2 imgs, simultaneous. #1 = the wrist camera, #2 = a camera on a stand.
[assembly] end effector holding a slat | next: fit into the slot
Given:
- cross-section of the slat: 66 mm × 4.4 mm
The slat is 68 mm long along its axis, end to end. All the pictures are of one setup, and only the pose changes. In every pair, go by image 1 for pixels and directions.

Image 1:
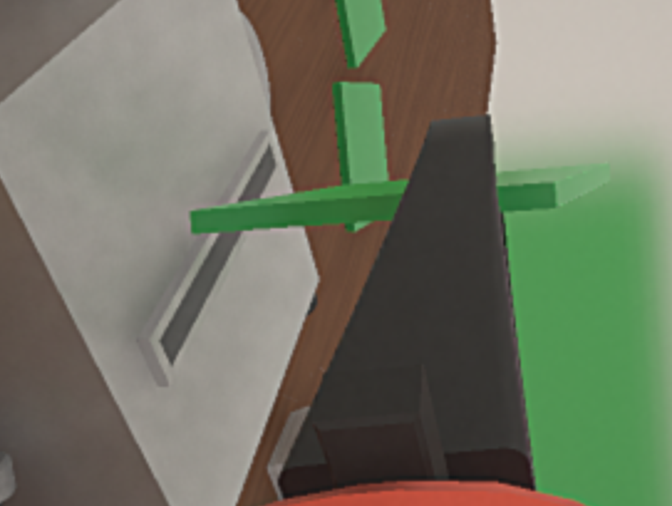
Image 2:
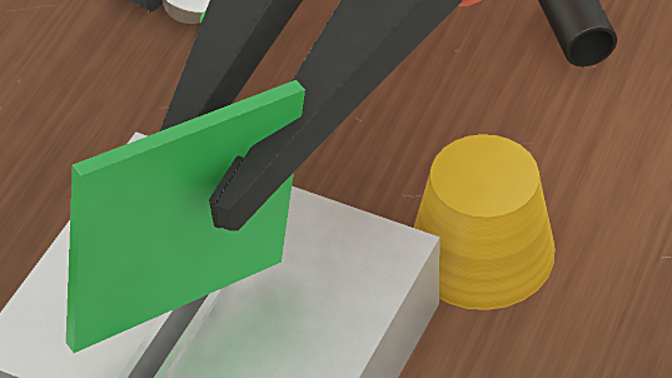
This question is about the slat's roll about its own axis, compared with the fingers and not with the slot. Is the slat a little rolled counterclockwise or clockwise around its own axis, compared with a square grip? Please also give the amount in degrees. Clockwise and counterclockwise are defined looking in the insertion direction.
29° clockwise

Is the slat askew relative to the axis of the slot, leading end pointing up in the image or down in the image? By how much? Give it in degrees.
1° down

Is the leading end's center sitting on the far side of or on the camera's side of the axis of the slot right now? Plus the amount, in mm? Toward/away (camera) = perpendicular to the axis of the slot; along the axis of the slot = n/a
9 mm to the far side

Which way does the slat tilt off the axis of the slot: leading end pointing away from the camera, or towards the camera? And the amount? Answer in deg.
9° away

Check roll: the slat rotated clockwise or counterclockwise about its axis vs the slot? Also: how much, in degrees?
30° clockwise
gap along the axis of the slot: 8 mm

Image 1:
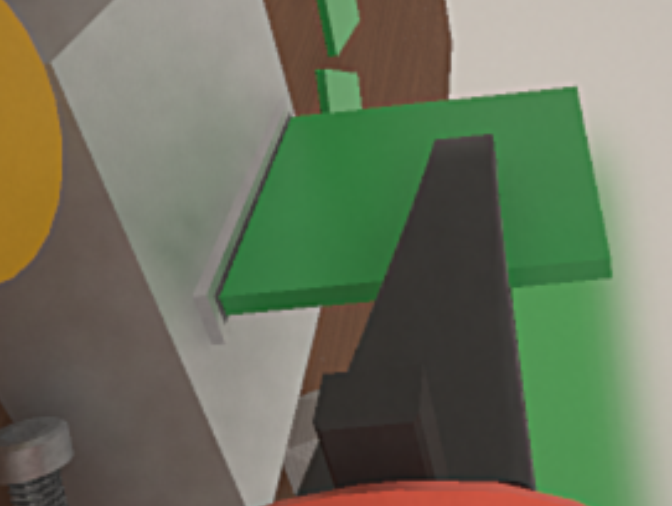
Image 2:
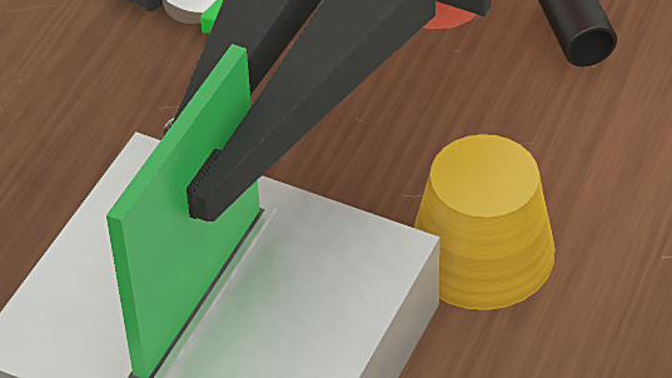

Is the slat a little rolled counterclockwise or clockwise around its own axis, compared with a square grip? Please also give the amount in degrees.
0°

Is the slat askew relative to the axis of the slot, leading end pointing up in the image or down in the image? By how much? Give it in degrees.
0°

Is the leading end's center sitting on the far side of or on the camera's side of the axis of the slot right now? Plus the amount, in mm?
0 mm

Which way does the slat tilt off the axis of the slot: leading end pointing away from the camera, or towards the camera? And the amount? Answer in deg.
0°

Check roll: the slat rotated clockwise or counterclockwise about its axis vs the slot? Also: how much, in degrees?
0°
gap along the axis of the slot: 0 mm

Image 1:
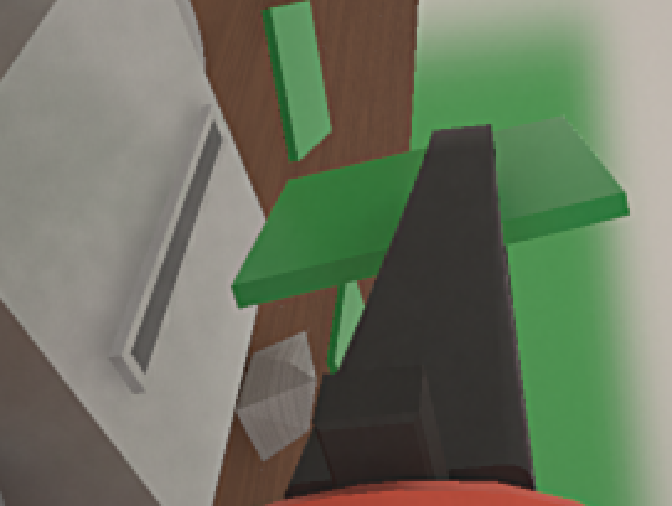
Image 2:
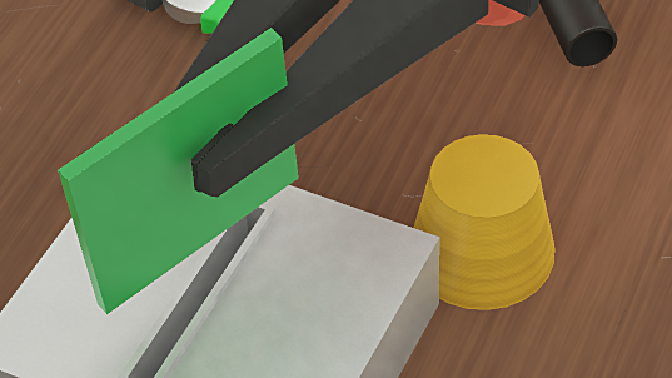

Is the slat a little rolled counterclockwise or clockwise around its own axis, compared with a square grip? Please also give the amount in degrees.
16° clockwise

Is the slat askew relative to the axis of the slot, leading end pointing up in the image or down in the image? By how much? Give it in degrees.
8° down

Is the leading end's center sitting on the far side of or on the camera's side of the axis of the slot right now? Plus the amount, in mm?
3 mm to the camera's side

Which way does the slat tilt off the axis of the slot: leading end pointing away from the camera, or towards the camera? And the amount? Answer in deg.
4° towards

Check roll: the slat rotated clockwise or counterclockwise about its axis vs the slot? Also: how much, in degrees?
25° clockwise
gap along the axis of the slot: 18 mm

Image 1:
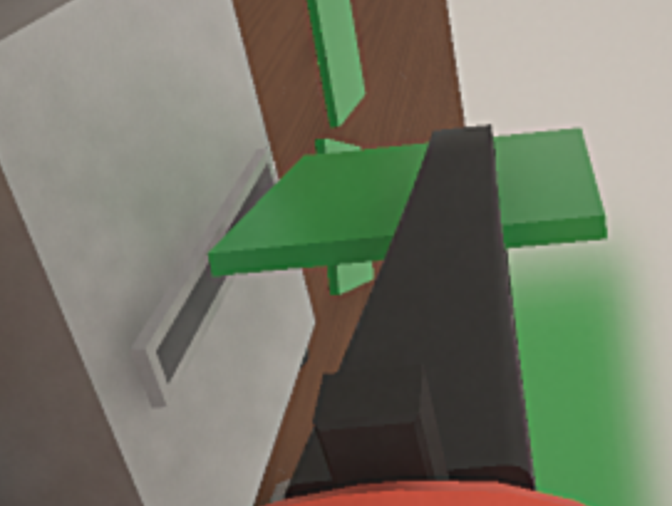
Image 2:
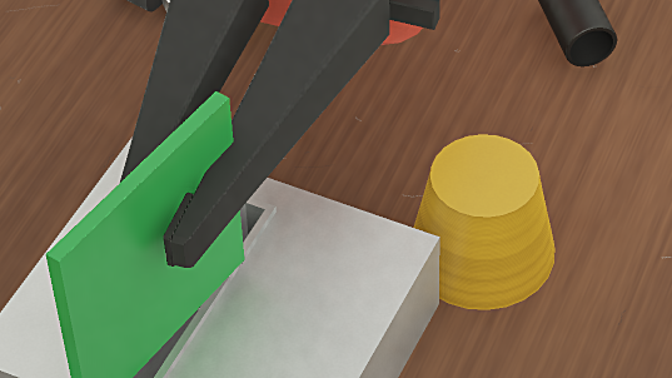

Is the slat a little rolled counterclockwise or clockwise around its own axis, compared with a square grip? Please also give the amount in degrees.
16° clockwise

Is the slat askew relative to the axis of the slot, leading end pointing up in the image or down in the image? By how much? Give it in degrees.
0°

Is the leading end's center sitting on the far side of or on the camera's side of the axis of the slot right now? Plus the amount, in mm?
17 mm to the far side

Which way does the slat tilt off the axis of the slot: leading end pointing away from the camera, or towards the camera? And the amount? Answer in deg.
0°

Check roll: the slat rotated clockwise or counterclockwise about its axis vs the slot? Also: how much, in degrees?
10° clockwise
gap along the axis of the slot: 2 mm
